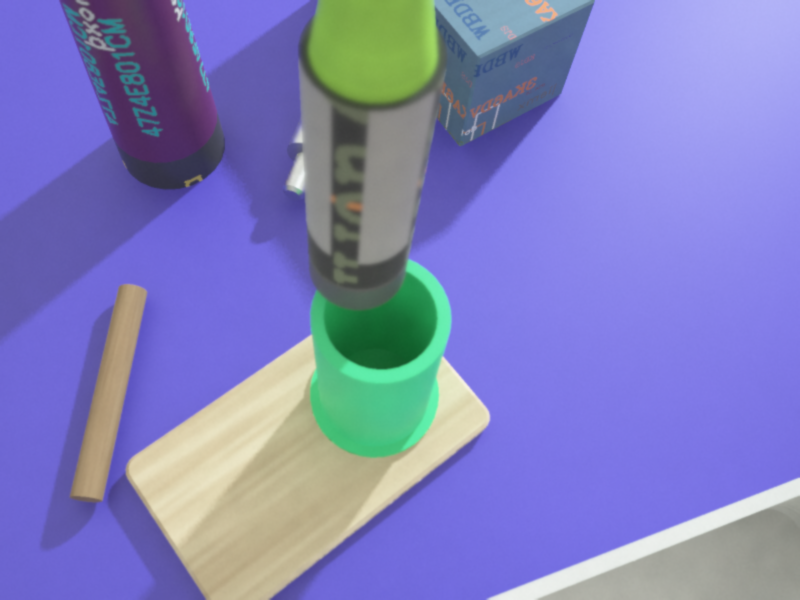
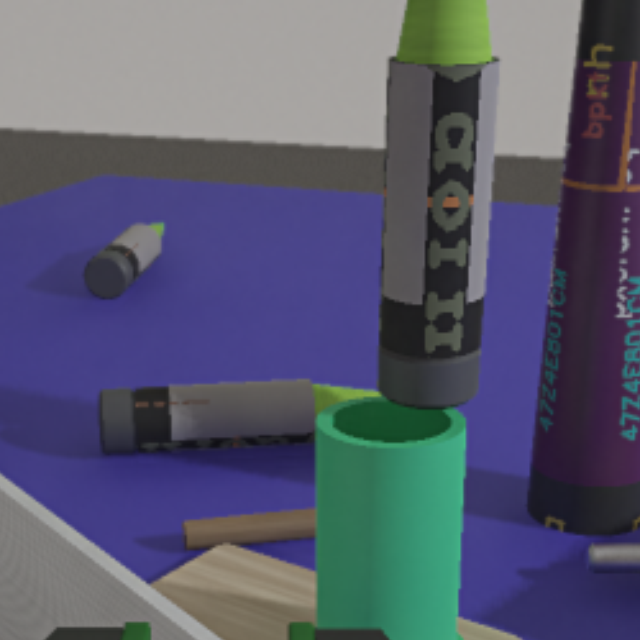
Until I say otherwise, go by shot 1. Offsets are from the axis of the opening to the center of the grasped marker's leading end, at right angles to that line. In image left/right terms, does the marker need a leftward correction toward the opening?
No

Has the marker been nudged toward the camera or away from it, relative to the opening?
Away from it

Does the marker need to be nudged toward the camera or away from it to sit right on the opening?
Toward it

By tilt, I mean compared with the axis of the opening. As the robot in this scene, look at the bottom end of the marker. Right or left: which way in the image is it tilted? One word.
left

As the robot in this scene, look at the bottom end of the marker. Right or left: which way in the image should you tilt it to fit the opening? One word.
right
